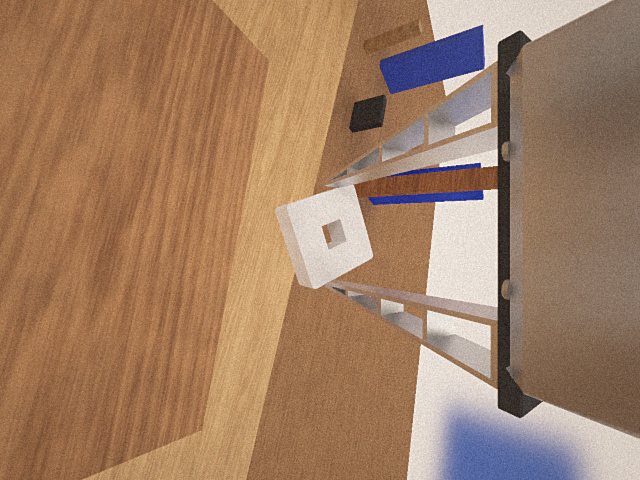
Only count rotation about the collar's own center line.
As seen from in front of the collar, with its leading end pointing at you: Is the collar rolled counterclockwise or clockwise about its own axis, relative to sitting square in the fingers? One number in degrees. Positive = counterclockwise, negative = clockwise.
-21
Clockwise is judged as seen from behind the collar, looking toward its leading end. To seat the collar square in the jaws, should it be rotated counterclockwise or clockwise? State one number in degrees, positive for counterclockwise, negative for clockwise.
-21
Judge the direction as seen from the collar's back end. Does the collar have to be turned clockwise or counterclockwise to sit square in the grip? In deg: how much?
21° clockwise
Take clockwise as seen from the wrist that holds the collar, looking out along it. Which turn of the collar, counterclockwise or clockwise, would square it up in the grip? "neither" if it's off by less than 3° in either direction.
clockwise
